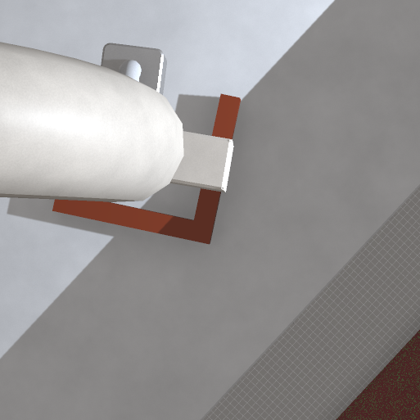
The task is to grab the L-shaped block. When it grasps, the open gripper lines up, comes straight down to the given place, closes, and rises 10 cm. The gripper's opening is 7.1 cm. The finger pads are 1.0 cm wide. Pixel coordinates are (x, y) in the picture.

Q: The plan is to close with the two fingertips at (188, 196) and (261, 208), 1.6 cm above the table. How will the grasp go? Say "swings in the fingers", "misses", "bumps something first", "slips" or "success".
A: success
